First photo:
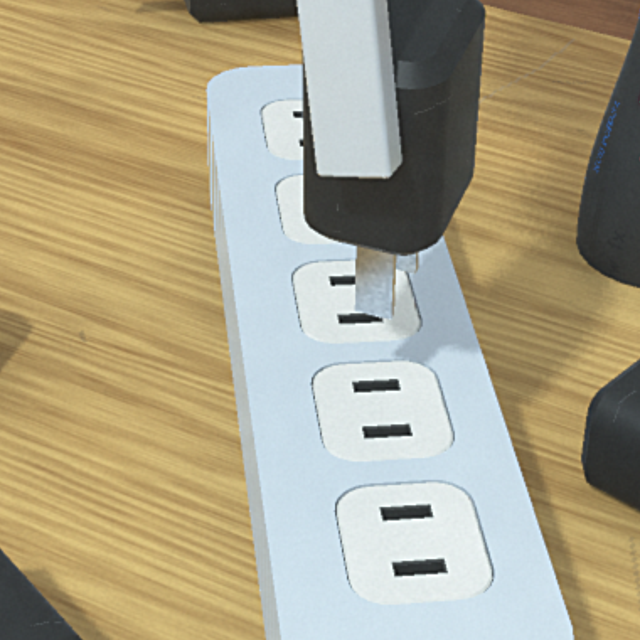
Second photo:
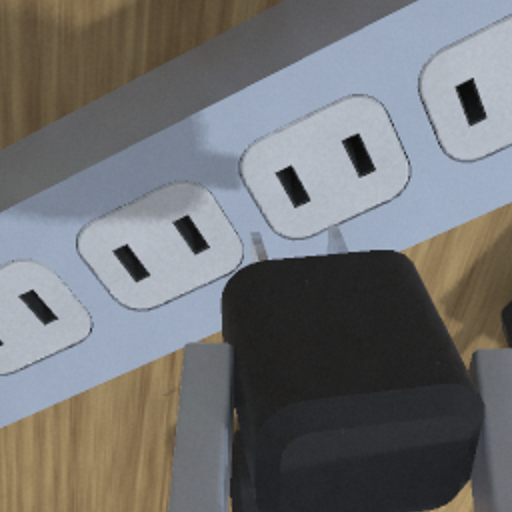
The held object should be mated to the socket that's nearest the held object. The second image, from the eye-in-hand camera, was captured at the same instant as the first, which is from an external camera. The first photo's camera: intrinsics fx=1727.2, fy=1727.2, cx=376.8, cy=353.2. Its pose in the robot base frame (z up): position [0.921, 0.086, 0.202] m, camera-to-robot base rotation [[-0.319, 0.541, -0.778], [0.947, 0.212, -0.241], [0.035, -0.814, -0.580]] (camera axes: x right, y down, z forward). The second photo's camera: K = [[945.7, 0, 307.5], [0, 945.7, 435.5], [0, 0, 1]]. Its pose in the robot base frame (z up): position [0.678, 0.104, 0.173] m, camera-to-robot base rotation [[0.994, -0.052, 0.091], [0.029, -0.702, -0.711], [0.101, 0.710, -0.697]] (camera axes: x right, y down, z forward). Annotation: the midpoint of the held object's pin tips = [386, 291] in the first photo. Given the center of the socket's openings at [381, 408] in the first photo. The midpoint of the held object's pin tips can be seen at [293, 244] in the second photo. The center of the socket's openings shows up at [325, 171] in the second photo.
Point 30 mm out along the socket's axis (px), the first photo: [388, 257]
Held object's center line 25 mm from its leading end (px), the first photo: [391, 167]
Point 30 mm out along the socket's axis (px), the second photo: [348, 272]
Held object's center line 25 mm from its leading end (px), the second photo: [326, 338]
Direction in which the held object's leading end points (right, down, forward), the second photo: [-0.20, -0.69, 0.70]
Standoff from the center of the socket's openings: 18.6 mm
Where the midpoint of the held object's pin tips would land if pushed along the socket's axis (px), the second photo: [283, 184]
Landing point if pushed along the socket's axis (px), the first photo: [382, 381]

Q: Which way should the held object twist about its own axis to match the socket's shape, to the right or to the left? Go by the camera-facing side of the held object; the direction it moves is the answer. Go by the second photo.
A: Left

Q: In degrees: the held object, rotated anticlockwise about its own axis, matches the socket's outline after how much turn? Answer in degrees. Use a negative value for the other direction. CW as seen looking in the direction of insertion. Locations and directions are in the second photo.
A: 26.9

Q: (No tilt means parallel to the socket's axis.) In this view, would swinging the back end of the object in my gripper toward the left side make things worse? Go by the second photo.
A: No

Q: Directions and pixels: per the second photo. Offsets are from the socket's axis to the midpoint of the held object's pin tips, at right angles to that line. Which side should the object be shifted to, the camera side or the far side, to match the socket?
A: The camera side, 0.8 mm.
